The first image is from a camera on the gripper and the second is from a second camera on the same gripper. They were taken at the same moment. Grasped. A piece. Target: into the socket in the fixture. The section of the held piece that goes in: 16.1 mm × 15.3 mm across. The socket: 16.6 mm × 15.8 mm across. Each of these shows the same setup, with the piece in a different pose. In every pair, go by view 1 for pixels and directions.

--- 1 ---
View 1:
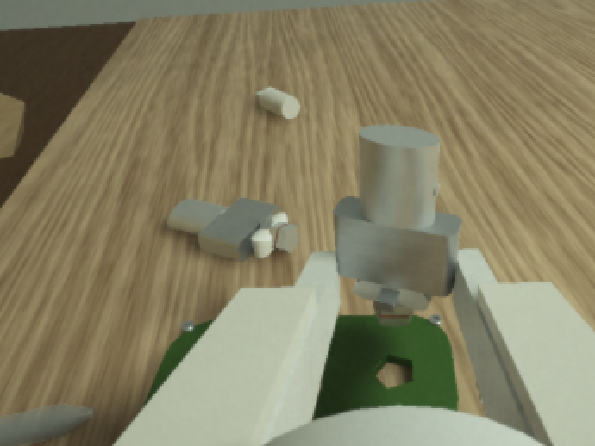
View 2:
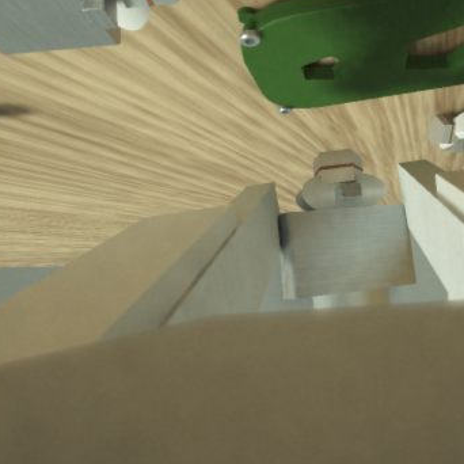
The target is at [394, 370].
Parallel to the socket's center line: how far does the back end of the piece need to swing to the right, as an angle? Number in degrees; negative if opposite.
-2

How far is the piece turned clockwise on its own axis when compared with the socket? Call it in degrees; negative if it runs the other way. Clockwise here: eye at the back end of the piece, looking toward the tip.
18

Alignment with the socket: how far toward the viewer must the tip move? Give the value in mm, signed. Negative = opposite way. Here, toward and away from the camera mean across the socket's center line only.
2.1

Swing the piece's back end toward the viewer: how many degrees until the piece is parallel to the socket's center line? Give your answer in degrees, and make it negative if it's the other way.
0

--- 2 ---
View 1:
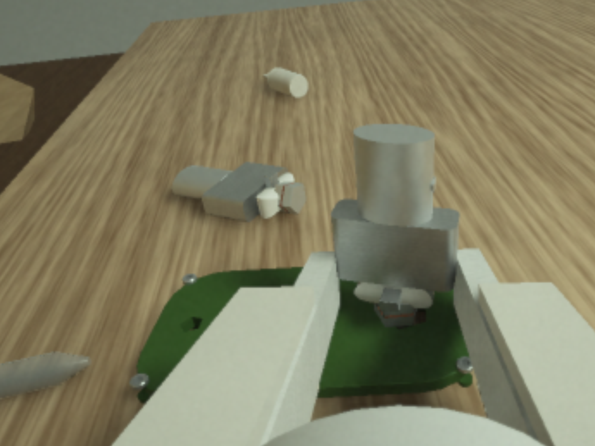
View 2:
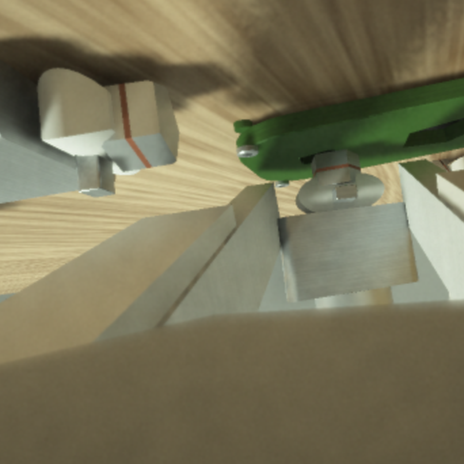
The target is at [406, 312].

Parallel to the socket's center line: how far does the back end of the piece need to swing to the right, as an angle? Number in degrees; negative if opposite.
-3

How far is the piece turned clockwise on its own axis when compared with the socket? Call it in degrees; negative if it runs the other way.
13

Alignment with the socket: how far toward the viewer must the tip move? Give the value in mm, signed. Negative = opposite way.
-0.9

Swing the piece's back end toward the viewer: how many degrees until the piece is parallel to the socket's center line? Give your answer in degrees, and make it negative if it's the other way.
0

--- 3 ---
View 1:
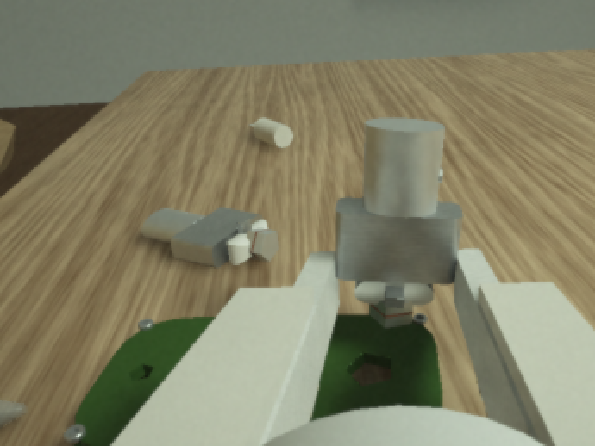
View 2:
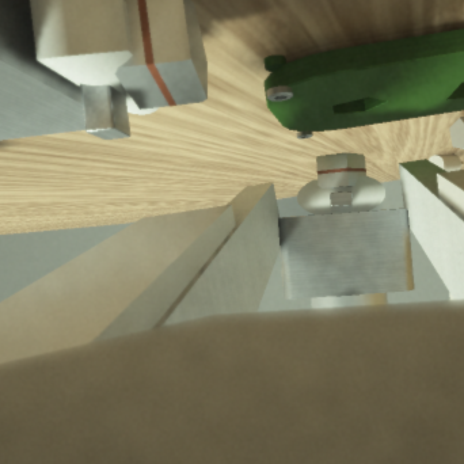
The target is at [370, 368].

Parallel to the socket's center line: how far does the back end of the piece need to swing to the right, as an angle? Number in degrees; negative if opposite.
-4

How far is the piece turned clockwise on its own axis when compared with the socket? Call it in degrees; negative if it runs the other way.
0

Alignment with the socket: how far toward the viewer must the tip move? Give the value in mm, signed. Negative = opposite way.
14.2

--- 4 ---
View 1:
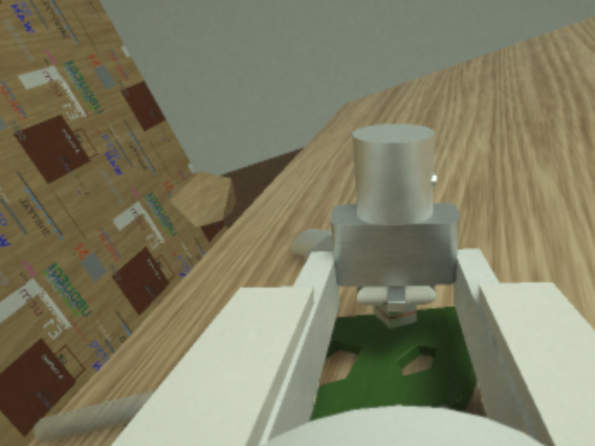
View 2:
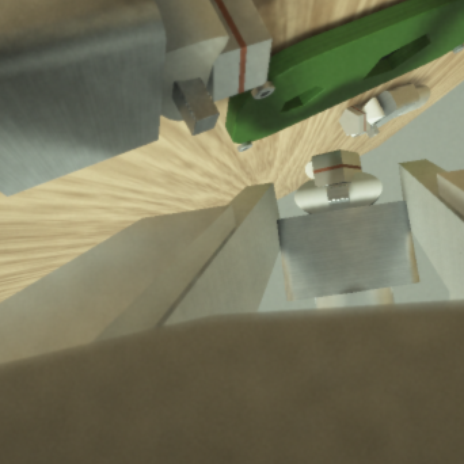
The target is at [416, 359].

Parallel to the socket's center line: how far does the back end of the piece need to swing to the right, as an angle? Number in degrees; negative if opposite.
-17

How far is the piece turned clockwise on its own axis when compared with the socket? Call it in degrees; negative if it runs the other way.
-19

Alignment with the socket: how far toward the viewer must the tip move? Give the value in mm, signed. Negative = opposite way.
1.7

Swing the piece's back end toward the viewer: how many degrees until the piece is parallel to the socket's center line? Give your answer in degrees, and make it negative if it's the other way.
-14
